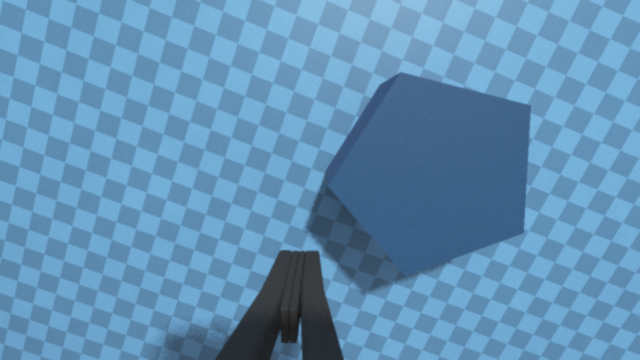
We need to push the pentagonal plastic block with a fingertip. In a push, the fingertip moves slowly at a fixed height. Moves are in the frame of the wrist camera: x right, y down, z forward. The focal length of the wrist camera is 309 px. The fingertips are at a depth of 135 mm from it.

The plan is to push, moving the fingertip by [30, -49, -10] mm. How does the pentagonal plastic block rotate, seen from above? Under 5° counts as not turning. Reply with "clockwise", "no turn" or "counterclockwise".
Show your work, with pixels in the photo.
The push goes from [299, 263] to [371, 149].
In the photo, it goes mostly up.
The center of mass is at [420, 169].
The push's line passes left of the center of mass.
Pushing up, left of the center of mass, turns it clockwise.
Answer: clockwise
